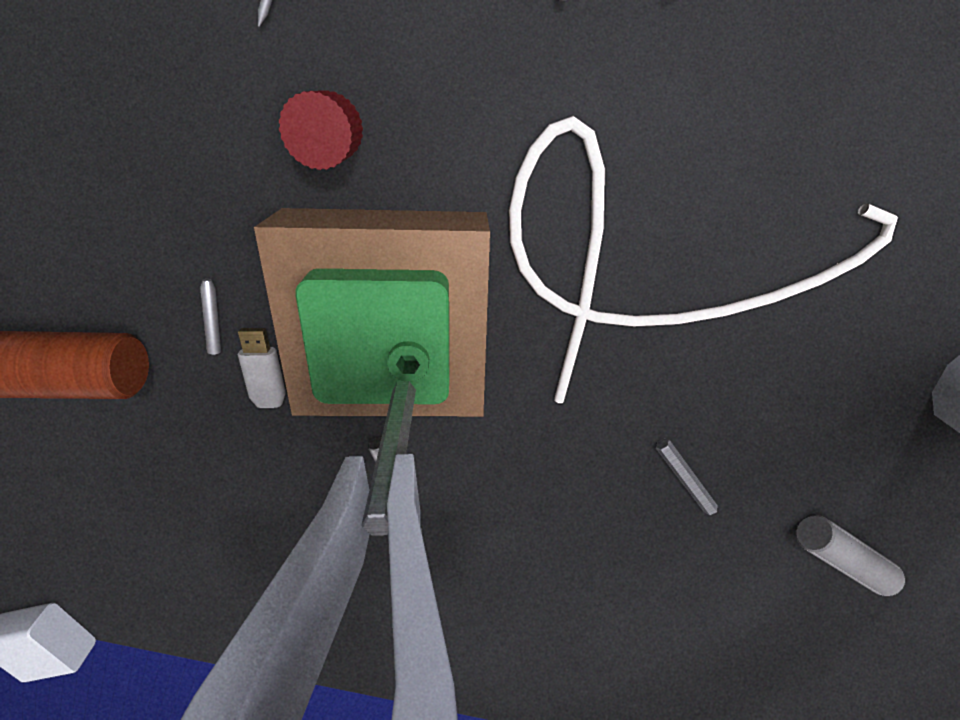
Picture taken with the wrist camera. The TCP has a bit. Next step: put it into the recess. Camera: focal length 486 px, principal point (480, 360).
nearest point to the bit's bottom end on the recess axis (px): (405, 377)
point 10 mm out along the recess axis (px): (405, 377)
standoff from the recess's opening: 10 mm
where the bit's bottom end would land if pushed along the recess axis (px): (406, 376)
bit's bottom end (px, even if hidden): (404, 389)
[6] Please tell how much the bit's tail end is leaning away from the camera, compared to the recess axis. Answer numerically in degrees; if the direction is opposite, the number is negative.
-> 0
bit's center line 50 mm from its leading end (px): (387, 479)
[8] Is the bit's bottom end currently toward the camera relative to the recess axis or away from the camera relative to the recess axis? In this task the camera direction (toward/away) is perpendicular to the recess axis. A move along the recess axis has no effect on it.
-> away
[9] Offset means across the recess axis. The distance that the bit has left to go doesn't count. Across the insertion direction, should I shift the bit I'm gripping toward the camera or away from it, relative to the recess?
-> I should shift it toward the camera.
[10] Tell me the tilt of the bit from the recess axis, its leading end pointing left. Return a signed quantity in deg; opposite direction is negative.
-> 0
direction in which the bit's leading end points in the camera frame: [-0.03, -0.49, 0.87]
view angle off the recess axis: 31°
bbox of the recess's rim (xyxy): [396, 355, 419, 373]
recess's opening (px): (408, 364)
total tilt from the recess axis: 0°
